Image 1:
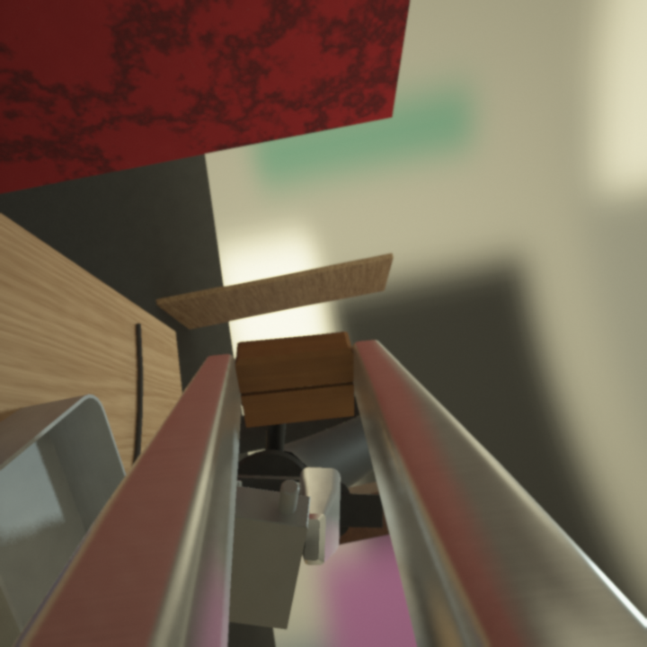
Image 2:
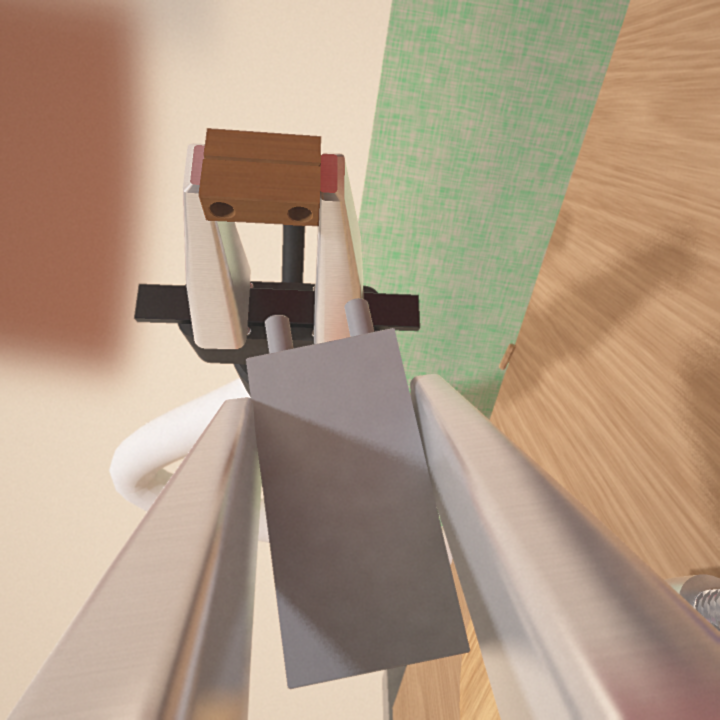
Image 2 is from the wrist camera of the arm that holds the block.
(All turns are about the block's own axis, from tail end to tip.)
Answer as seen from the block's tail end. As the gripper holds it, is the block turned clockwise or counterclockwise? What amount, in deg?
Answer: 4.9° counterclockwise
